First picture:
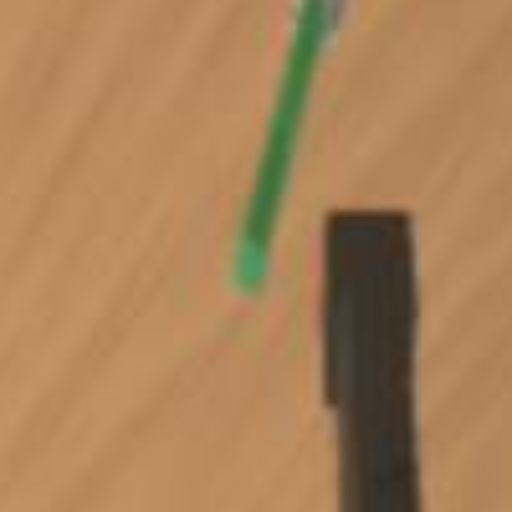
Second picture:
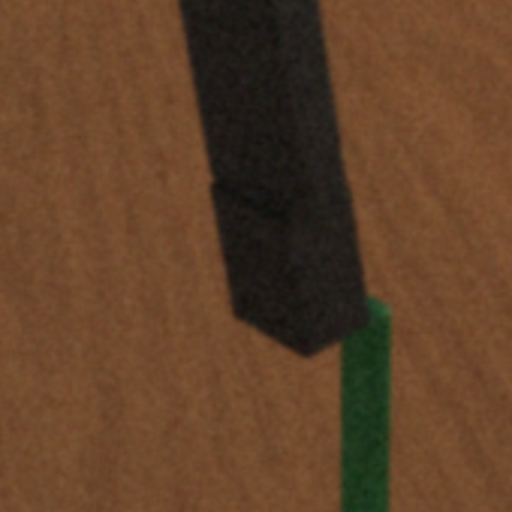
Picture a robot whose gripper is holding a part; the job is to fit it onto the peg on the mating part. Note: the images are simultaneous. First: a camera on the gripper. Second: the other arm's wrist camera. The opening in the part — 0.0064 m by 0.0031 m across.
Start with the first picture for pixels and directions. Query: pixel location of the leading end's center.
[364, 260]
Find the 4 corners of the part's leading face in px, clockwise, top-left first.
[324, 207], [411, 208], [403, 310], [320, 309]
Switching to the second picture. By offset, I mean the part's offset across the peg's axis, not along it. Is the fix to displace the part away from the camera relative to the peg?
Yes
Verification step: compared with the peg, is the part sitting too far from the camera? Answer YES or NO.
NO
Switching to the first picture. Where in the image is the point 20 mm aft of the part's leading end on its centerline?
[373, 410]
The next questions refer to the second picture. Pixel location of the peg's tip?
[365, 299]
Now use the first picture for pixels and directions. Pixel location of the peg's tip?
[247, 268]
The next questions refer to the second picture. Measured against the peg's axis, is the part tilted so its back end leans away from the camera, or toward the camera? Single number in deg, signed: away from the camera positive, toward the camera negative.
-4
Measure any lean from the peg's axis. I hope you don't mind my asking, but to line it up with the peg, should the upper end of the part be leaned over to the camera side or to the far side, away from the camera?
Far side
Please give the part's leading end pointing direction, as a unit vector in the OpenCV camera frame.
[0.16, 0.90, 0.41]
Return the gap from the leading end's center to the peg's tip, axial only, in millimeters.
3.3
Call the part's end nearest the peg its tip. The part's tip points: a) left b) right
b
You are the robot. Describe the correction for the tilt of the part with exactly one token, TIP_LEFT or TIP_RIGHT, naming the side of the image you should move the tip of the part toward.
TIP_LEFT
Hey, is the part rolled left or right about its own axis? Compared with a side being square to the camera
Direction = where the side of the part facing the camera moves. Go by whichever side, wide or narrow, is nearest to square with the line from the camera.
right
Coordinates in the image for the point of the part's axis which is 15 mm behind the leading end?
[275, 170]
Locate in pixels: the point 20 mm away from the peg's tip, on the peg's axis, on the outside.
[366, 98]
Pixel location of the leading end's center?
[301, 321]
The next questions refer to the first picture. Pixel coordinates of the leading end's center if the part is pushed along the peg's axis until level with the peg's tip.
[369, 238]
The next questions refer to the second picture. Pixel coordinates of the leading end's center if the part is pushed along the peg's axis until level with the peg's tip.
[302, 354]
